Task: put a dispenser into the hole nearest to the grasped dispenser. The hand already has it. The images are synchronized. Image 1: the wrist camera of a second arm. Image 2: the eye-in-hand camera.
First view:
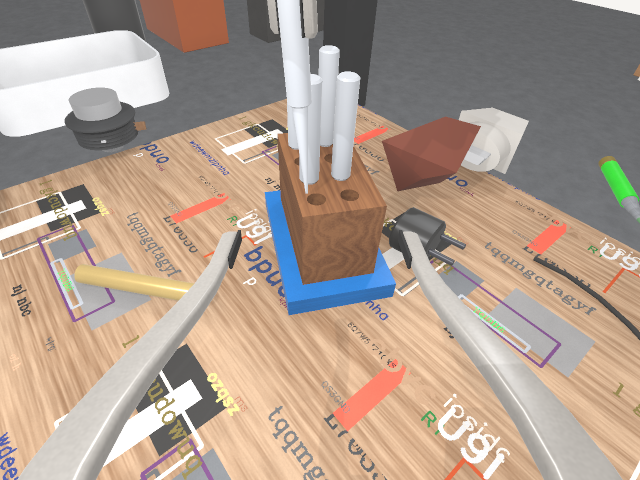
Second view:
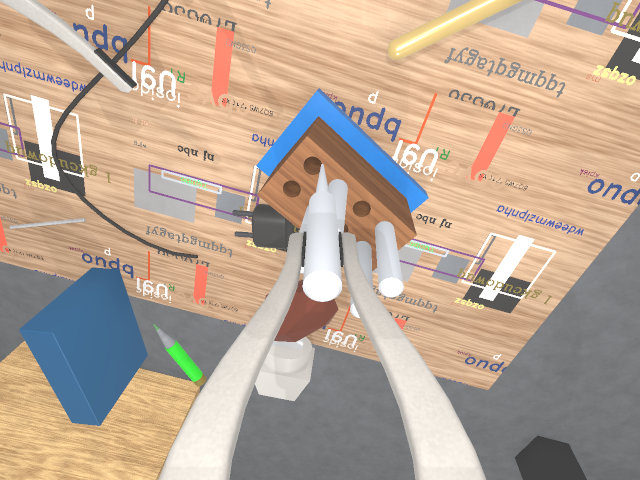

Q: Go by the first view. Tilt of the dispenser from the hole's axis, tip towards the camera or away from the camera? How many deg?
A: 4° towards
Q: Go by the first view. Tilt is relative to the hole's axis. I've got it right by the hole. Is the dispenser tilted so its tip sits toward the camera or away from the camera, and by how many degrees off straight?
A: Tip toward the camera, 4°
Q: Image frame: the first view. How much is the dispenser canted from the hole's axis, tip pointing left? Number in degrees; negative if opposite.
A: -4
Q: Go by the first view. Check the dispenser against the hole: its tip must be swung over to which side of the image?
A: Left
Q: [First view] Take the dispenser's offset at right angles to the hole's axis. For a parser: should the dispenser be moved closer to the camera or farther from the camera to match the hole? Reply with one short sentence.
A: It should be moved closer to the camera.
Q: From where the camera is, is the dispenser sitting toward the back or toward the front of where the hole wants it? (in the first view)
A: back
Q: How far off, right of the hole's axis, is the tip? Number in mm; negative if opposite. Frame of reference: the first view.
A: -5.3
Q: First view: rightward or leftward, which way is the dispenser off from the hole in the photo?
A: leftward
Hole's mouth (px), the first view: (316, 199)
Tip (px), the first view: (306, 192)
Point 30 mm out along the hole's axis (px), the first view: (317, 150)
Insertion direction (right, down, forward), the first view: [-0.03, 0.71, 0.70]
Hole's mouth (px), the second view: (312, 165)
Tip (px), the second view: (322, 165)
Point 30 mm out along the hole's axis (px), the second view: (305, 185)
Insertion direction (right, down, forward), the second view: [0.10, -0.50, 0.86]
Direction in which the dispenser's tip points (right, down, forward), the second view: [0.00, -0.51, 0.86]
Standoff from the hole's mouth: 2.5 mm
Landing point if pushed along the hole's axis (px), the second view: (322, 163)
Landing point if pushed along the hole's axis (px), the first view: (306, 196)
